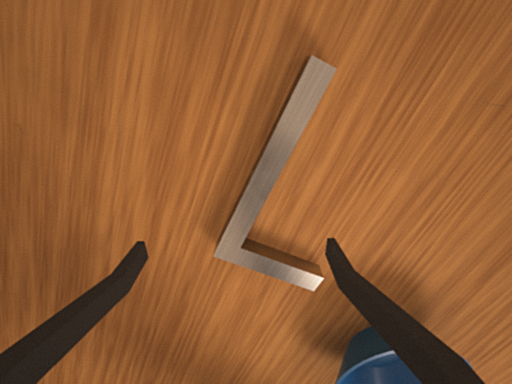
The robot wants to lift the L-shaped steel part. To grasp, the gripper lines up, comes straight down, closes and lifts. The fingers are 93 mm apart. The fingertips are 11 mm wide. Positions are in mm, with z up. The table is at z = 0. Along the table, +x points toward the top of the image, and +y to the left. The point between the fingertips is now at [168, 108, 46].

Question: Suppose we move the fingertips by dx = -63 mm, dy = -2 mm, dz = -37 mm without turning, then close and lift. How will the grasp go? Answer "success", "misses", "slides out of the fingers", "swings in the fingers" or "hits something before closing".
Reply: hits something before closing
